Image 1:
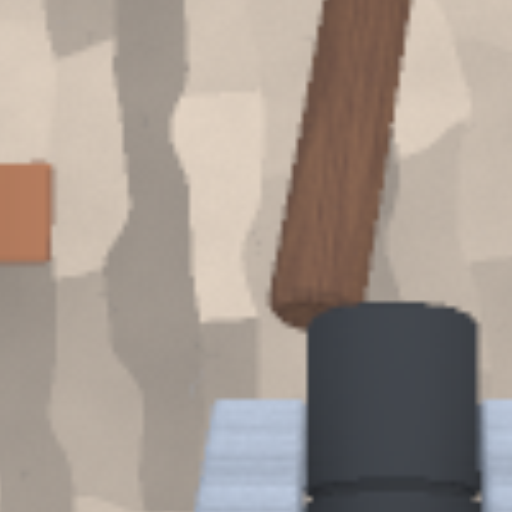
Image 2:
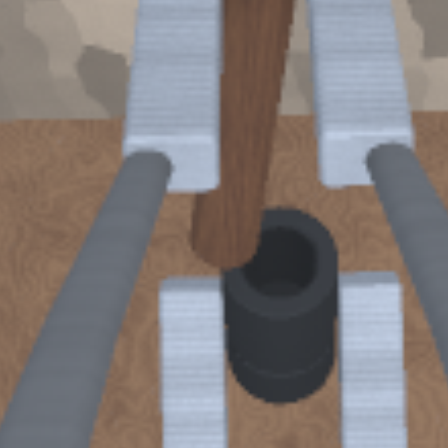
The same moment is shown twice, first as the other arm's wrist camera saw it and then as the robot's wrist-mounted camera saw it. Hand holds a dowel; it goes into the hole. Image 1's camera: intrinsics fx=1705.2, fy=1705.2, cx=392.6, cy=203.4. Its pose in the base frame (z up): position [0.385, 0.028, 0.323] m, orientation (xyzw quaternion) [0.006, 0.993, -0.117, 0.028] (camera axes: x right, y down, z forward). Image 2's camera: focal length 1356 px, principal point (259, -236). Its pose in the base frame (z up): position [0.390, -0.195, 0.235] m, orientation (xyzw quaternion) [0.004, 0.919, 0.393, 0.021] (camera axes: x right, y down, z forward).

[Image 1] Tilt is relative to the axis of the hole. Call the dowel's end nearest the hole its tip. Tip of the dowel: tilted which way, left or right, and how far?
8° to the left
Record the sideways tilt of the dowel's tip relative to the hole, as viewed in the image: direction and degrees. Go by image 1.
Left, 8°
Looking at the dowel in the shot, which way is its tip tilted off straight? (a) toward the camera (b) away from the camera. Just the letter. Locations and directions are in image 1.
a
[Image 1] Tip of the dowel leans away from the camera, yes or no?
No
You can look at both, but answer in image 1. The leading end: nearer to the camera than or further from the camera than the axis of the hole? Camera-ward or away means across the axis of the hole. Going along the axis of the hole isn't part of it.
further
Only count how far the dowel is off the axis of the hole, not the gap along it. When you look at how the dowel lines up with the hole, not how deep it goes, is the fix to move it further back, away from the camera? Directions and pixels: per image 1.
No
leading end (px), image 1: (313, 317)
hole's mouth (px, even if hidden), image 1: (393, 322)
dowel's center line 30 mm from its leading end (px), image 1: (354, 78)
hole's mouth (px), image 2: (279, 259)
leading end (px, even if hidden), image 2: (223, 244)
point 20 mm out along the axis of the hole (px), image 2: (277, 183)
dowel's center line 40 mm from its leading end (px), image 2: (251, 39)
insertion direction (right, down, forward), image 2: [0.02, 0.75, 0.66]
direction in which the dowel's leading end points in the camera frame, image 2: [-0.11, 0.85, 0.51]
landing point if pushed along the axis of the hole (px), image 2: (223, 248)
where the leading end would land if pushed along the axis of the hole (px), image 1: (313, 327)
